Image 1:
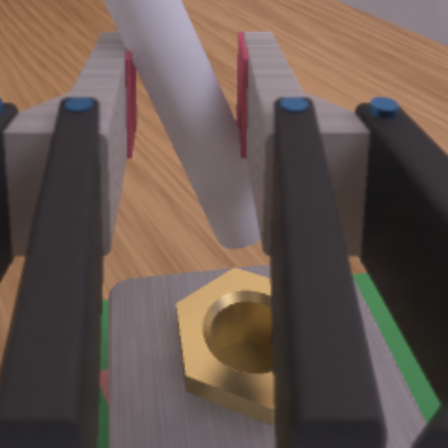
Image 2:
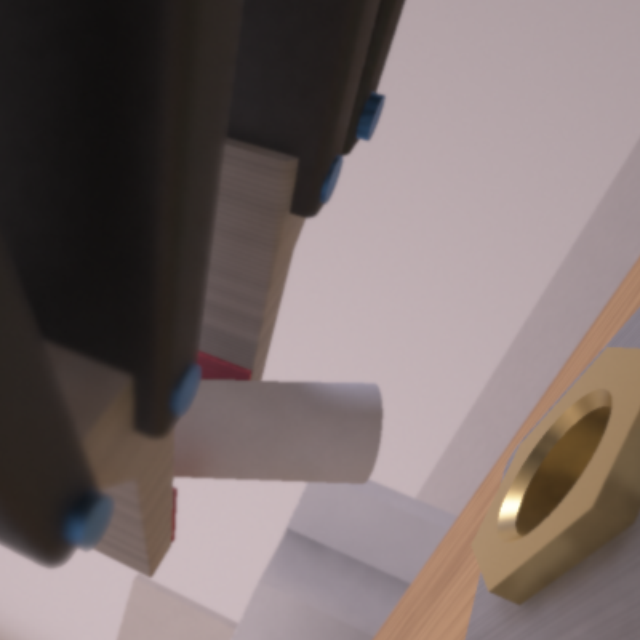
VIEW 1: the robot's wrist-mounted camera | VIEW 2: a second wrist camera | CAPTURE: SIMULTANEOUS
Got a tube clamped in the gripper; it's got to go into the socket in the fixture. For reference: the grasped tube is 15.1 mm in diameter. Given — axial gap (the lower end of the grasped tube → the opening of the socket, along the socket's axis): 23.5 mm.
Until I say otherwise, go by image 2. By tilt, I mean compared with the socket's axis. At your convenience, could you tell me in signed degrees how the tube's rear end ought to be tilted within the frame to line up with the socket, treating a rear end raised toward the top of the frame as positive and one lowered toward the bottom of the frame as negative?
+19°
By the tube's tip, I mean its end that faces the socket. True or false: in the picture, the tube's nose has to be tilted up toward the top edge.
False
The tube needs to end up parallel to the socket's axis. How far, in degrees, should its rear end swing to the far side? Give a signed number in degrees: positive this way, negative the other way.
+15
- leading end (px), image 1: [246, 223]
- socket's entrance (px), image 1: [250, 329]
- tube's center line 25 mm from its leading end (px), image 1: [203, 130]
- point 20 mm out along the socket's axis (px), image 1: [252, 254]
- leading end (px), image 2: [366, 434]
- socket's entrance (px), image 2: [548, 468]
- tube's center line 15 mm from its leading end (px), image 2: [268, 431]
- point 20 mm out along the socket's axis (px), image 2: [405, 414]
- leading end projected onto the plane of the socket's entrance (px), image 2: [521, 496]
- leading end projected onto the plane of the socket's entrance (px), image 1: [244, 309]
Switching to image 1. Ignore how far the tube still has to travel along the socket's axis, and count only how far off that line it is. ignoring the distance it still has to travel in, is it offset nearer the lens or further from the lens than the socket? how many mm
further from the lens, 5.4 mm
